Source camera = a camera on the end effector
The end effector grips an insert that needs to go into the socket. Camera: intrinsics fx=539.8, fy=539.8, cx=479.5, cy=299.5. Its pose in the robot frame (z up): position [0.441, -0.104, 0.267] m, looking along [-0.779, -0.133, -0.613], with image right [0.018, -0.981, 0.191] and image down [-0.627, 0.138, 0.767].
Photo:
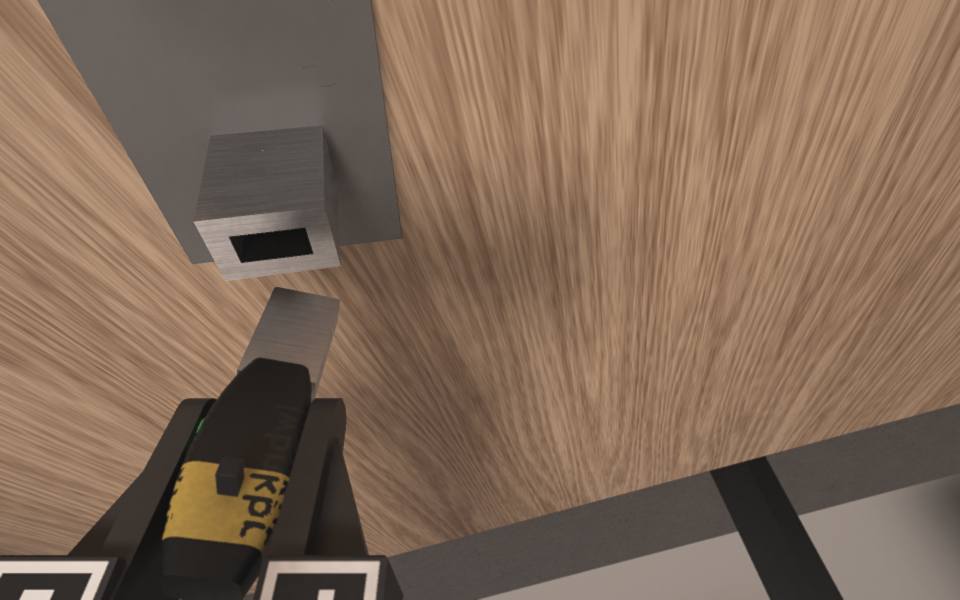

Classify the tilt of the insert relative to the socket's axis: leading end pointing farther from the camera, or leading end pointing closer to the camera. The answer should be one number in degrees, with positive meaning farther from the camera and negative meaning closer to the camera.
7.4

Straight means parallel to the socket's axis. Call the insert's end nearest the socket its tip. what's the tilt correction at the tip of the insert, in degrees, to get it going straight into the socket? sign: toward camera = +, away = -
+7.4°
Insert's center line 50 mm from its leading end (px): x=231, y=508

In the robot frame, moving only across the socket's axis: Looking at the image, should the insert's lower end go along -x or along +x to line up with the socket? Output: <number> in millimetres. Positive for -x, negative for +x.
-8.3

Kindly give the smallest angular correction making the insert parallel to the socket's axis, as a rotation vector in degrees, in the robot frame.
[11, -10, 0]
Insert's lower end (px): x=307, y=302
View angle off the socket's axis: 44.8°

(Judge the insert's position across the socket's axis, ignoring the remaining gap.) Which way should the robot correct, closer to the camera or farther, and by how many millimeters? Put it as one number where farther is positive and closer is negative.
-6.4 mm

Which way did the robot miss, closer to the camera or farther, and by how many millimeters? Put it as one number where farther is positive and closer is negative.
+6.4 mm

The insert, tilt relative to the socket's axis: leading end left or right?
Right

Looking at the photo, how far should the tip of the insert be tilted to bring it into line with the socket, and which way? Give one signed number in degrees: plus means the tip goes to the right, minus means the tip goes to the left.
-13.4°
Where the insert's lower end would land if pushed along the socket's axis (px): x=307, y=266
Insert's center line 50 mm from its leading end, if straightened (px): x=306, y=525

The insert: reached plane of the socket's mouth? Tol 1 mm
No

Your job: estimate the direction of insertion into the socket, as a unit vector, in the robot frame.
[0.00, 0.00, -1.00]

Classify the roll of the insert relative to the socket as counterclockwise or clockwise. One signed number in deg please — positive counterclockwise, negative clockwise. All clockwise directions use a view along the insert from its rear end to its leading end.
-15.0

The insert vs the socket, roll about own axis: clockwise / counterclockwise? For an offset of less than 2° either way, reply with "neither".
Clockwise

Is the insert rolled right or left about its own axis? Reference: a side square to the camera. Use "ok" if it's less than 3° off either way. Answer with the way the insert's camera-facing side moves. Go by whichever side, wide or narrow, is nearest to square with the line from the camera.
Left

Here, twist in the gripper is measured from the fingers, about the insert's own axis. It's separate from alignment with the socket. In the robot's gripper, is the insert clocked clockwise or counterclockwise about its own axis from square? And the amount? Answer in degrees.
Clockwise, 15.0°
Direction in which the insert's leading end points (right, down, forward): [0.00, -0.65, 0.76]
